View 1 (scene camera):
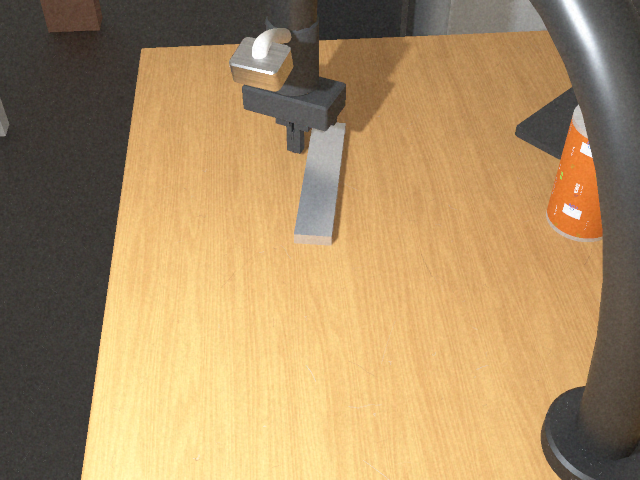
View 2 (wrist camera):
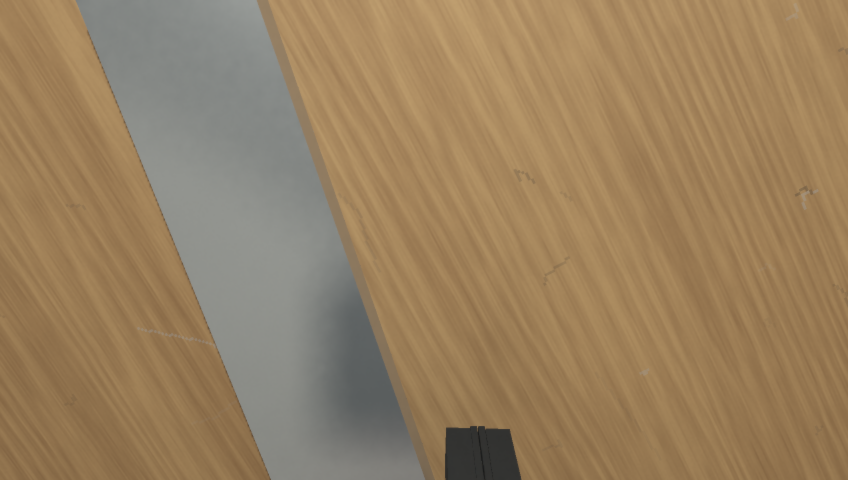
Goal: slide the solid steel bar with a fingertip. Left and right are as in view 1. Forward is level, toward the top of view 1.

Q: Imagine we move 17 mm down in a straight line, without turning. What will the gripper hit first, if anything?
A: The table
